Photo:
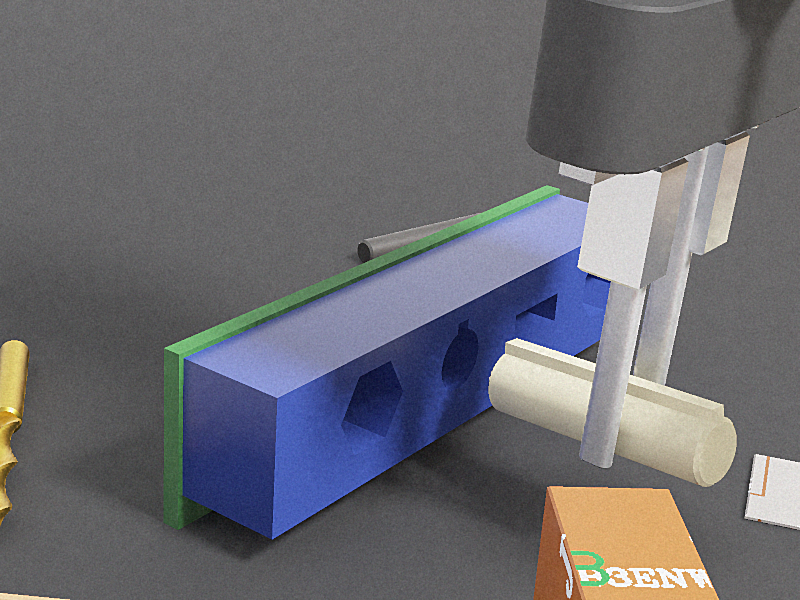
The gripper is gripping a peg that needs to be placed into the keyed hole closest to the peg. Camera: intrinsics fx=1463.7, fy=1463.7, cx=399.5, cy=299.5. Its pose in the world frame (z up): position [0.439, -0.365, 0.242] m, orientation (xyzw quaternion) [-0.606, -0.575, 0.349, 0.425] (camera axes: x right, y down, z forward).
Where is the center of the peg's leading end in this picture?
(507, 379)

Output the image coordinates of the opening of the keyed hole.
(460, 359)

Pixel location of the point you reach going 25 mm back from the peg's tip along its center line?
(568, 400)

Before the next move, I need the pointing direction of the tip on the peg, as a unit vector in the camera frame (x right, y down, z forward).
[-0.69, -0.22, 0.68]

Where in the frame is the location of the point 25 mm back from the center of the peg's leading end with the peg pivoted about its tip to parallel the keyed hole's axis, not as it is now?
(575, 405)

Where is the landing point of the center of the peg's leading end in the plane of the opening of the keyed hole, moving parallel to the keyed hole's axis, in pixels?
(457, 360)

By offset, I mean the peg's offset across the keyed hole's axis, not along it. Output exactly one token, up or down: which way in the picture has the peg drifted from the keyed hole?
down

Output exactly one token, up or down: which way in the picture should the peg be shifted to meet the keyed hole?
up

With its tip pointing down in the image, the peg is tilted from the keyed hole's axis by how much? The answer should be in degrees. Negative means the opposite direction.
1

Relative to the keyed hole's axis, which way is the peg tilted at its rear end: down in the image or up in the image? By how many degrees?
1° up

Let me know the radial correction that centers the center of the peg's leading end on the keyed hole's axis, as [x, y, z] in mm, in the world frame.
[-1.2, 1.1, -0.2]

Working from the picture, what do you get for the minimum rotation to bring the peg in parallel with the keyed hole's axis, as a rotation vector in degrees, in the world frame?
[-5, 4, 9]

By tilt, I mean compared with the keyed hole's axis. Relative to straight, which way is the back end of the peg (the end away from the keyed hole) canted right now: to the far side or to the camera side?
Camera side

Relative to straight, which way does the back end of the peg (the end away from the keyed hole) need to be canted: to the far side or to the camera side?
Far side

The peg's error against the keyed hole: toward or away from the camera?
Toward

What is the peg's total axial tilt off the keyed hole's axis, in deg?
11
